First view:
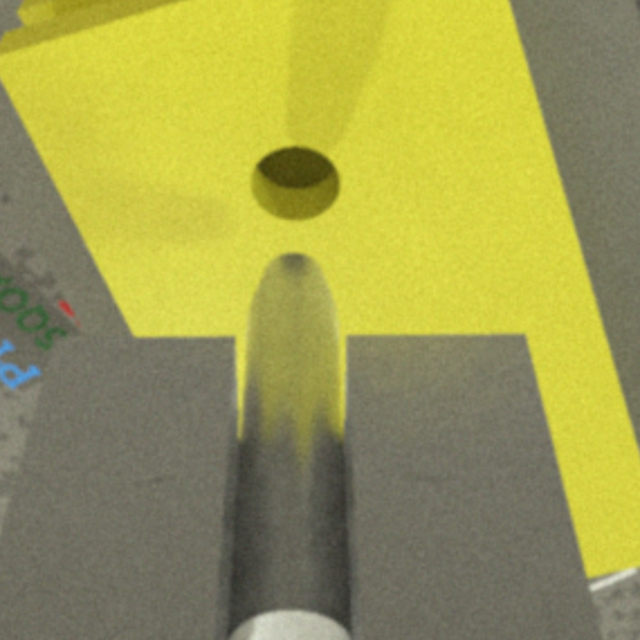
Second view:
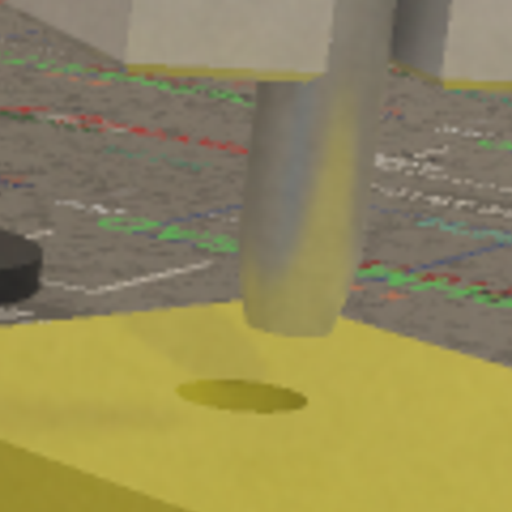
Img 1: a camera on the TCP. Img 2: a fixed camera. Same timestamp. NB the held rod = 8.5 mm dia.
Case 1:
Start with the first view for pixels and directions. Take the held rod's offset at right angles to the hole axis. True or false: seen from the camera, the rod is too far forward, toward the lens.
False
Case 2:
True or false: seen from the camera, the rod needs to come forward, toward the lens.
True
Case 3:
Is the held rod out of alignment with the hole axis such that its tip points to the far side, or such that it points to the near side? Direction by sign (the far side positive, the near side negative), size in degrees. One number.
-2
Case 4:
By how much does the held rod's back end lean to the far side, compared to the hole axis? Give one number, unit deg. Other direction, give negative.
2
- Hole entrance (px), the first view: (295, 184)
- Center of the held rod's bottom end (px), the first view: (293, 275)
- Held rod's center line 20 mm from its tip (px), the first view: (291, 459)
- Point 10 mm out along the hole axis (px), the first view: (293, 251)
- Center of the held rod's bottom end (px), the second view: (288, 326)
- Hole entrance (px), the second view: (241, 395)
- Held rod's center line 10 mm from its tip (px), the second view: (308, 179)
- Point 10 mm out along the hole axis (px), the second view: (256, 252)
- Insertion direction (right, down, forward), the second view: [-0.10, 0.99, 0.08]
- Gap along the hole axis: 0.63 cm
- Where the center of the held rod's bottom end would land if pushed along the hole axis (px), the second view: (279, 418)
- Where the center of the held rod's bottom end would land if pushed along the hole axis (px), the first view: (294, 232)
